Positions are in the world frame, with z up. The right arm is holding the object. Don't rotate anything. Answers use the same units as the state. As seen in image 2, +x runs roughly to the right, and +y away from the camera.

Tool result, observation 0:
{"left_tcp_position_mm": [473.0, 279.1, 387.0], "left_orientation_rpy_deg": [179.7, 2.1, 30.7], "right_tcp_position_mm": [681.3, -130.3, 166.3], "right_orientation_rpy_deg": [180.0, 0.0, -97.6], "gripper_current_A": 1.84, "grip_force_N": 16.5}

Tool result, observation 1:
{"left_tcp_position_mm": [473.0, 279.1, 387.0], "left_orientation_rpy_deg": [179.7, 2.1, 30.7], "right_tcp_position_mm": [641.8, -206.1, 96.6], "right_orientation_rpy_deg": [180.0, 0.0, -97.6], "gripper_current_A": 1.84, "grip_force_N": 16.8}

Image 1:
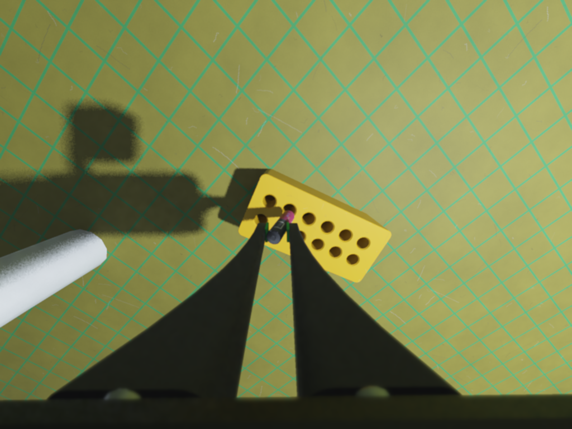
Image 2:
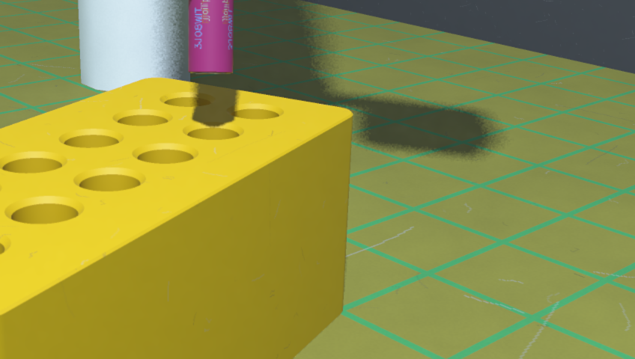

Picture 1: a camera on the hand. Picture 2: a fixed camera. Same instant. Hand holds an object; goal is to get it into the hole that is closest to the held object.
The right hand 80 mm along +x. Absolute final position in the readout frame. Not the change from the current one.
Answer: [721.8, -206.1, 96.6]
